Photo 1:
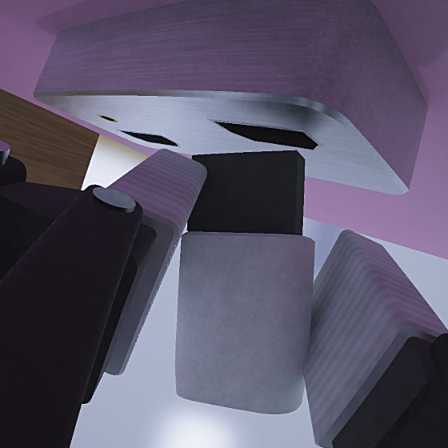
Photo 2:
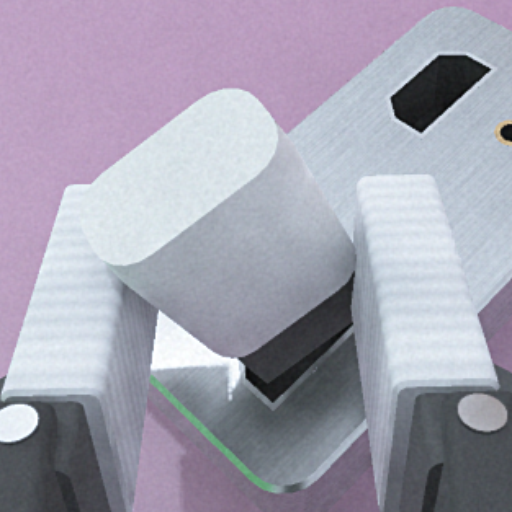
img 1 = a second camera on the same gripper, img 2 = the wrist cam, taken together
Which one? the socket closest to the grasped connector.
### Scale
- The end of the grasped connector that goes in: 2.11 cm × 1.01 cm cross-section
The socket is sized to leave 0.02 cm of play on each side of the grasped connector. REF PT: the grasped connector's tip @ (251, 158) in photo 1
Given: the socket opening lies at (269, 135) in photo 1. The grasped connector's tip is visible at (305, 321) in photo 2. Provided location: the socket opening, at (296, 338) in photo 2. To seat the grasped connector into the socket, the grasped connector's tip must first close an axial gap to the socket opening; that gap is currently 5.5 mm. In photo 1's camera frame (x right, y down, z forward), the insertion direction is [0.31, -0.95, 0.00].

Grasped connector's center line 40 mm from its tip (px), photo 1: (240, 362)
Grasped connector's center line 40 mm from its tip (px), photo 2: (202, 204)
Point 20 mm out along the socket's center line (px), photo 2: (285, 277)
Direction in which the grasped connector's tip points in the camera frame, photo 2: [0.36, 0.40, 0.84]
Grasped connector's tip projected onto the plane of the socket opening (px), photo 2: (307, 336)
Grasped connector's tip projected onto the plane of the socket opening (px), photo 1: (259, 132)

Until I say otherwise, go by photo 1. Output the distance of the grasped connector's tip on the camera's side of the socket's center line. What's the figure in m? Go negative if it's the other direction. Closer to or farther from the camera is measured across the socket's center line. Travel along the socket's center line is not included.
0.0000

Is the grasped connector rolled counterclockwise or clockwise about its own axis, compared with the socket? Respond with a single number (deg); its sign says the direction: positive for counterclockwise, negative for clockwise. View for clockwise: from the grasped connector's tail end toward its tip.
-15

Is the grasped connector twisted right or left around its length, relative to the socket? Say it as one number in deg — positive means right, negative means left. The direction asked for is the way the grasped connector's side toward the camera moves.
15

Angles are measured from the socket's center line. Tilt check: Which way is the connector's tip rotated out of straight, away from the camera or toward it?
The tip is rotated 4° away from the camera.

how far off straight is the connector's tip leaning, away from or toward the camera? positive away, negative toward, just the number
+4°

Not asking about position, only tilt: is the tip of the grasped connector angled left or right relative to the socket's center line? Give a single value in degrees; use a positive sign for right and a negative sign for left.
-15

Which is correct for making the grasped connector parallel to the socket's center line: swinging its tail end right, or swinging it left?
Left

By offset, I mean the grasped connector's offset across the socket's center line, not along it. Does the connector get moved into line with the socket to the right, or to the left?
right

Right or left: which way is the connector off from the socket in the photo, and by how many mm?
Left, 2.0 mm
